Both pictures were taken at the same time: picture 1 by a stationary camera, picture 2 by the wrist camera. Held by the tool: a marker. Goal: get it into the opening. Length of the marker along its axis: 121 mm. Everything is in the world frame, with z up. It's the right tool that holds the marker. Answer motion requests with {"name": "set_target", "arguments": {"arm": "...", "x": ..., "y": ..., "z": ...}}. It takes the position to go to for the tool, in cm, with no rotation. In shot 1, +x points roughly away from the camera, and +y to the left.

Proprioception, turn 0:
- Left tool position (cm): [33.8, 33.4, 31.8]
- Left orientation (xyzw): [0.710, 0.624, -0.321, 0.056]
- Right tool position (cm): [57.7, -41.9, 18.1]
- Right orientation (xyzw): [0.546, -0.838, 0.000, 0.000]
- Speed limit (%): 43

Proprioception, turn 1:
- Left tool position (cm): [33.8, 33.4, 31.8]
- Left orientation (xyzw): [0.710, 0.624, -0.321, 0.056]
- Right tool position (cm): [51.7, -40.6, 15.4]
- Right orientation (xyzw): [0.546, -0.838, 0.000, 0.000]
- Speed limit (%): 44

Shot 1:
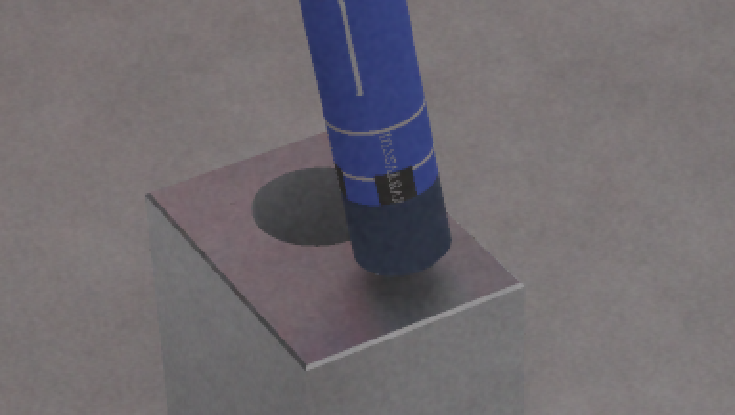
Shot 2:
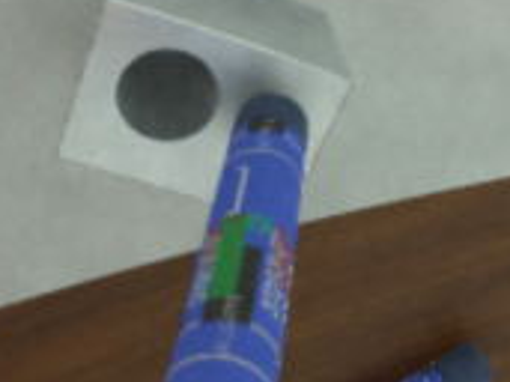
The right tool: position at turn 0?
[57.7, -41.9, 18.1]
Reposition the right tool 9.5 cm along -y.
{"name": "set_target", "arguments": {"arm": "right", "x": 51.7, "y": -50.1, "z": 15.4}}
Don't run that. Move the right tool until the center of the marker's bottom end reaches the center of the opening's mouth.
{"name": "set_target", "arguments": {"arm": "right", "x": 53.2, "y": -39.4, "z": 15.1}}
